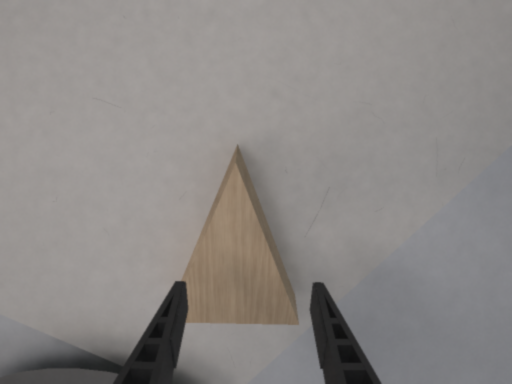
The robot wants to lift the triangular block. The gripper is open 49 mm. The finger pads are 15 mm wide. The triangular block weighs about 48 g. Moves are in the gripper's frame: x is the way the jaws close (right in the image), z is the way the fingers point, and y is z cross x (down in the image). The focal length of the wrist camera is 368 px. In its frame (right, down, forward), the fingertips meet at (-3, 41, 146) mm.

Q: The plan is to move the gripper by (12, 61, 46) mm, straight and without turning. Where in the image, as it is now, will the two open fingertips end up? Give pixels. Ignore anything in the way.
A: (227, 316) and (311, 317)

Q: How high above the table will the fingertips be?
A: 12 mm

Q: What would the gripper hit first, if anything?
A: The triangular block

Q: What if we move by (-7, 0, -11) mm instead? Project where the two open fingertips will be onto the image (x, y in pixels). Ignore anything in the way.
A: (164, 316) and (297, 317)

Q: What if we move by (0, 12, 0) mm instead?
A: (189, 317) and (308, 317)

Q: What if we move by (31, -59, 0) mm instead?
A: (270, 157) and (421, 159)

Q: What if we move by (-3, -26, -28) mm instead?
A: (154, 296) and (320, 297)

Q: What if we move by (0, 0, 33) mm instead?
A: (198, 245) and (301, 246)
